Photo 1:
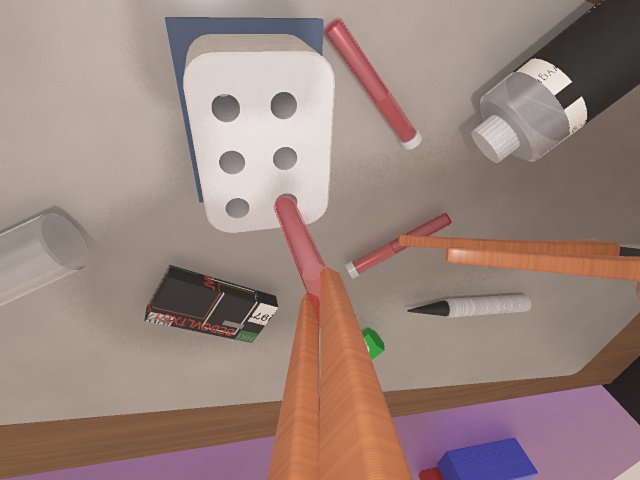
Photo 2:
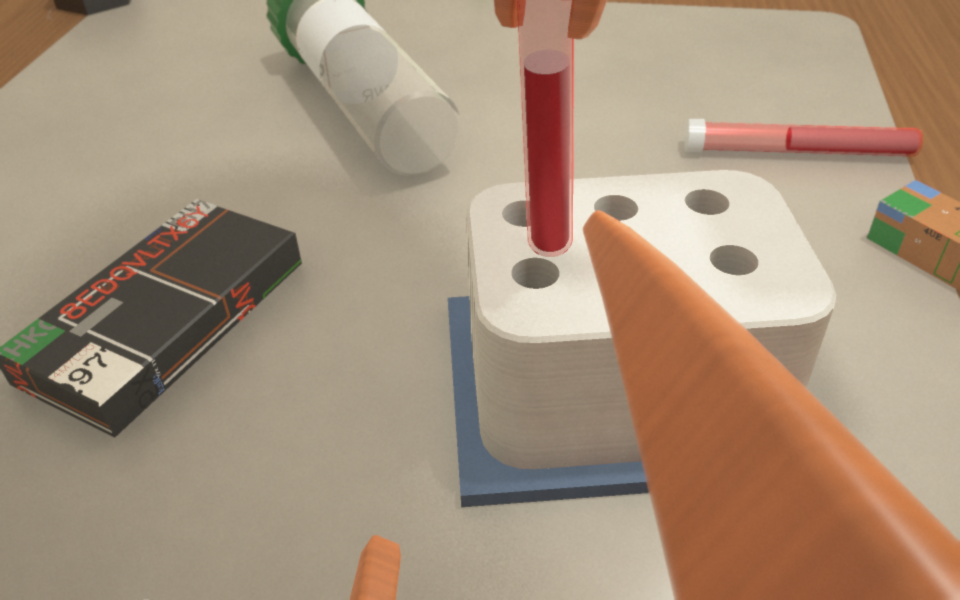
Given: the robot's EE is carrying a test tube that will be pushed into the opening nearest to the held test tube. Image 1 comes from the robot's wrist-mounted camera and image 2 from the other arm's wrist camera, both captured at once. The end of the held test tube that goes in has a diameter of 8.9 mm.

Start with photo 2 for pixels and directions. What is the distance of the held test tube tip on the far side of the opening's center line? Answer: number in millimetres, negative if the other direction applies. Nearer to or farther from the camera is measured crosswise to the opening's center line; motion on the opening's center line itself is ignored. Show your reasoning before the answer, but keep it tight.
Photo 2: tip at (550,243), opening at (535,272)
Photo 1: tip at (283,204), opening at (286,203)
Let g be the gap along the axis, d the offset away from photo 2's camera, and s the offset to the right in photo 2
s ≈ 2.8 mm
In photo 2 it looks 5.9 mm out along the axis: 0.76 g + 0.65 d - 0.01 s = 5.9
In photo 1 it looks -1.1 mm across the axis (right is positive): -0.91 d + 0.4 s = -1.1
Solving: g = 5.7 mm, d = 2.4 mm
So: 2.4
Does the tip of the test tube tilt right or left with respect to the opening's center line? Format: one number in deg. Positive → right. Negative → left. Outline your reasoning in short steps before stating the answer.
Tip at (550,243)
30 mm back along its center line: (547,115)
If it were straight, that would be at (555,108)
The difference has a component of 7.5 px left
At about 5.76 px/mm, that's 7.5 / 5.76 = 1.3 mm
Its rear end leans asin(1.3 / 30) = 2° that way, so its tip points right
So: 2
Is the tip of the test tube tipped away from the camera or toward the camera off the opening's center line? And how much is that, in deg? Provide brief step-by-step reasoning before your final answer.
If it were straight, the test tube would be seen about 52° from end-on
It's seen about 48° from end-on
Its rear end leans 52 - 48 = 4° toward the camera, so its tip points away from the camera
So: Away, 4°
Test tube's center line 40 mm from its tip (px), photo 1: (313,271)
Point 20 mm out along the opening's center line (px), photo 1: (295,229)
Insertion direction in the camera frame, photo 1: [-0.25, -0.58, 0.77]
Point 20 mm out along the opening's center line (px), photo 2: (537,190)
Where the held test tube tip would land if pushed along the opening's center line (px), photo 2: (549,265)
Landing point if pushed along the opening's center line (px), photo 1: (281,197)
